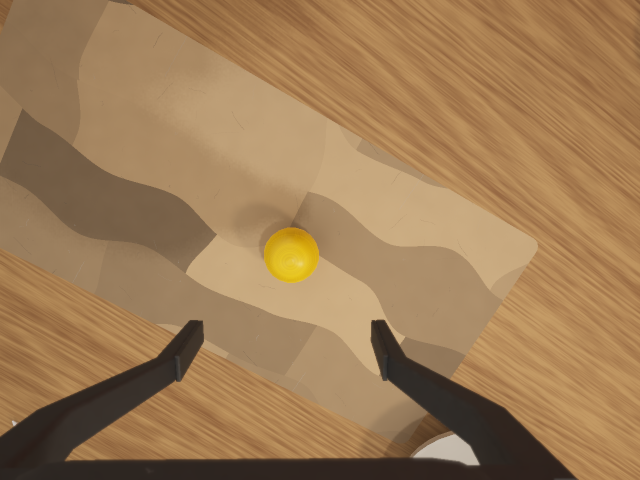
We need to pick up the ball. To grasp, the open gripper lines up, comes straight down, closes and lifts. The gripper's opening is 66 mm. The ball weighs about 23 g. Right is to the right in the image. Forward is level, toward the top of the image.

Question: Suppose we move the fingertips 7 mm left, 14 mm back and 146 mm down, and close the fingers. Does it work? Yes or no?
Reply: Yes

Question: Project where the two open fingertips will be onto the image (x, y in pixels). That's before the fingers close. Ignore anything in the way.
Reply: (246, 265) and (334, 265)
